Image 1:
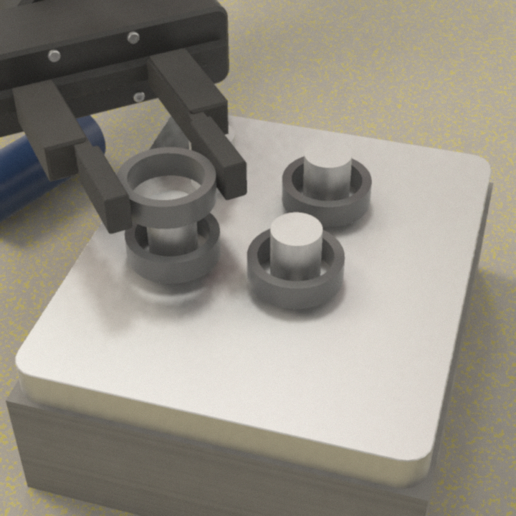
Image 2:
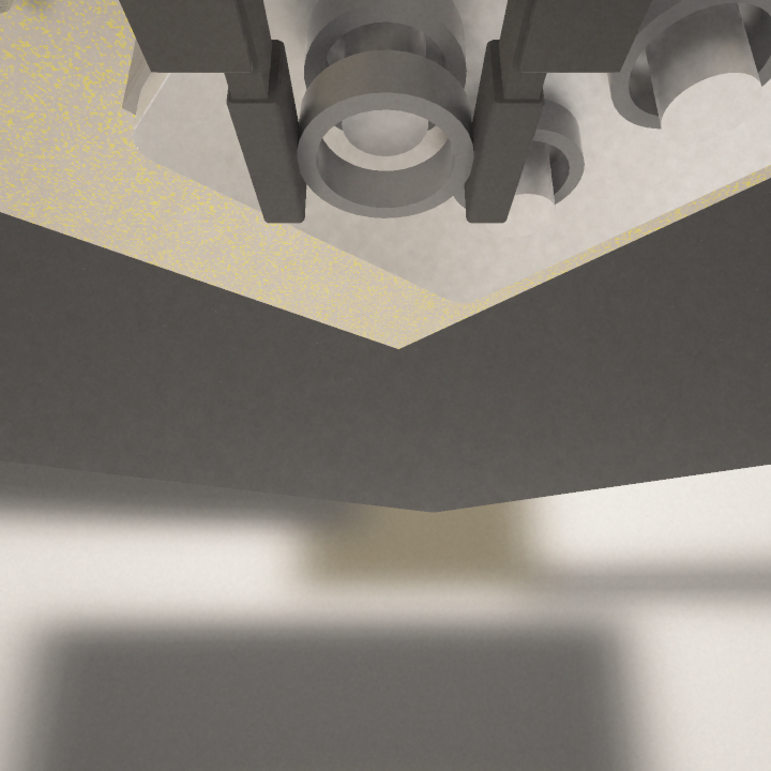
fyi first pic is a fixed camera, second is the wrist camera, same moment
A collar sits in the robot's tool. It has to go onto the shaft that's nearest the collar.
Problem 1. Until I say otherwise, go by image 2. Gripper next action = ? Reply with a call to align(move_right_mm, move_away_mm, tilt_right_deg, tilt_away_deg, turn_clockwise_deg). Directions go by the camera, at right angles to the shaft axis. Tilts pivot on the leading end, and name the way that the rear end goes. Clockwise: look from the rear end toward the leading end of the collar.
align(0.0, 2.1, 0, 0, 0)
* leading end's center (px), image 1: [168, 198]
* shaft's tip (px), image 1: [170, 205]
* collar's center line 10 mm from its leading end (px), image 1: [166, 177]
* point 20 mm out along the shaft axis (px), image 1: [166, 162]
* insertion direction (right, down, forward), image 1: [0.01, 0.75, 0.66]
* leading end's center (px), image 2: [385, 124]
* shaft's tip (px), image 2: [385, 125]
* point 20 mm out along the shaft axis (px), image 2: [385, 201]
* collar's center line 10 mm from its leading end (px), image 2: [385, 162]
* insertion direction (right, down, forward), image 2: [0.00, -0.94, 0.34]
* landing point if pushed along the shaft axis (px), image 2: [385, 117]
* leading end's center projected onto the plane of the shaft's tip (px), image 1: [168, 202]

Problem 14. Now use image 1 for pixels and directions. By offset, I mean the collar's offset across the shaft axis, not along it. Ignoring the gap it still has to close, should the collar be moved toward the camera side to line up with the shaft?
Yes

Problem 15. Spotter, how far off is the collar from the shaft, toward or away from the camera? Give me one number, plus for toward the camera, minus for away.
-2 mm
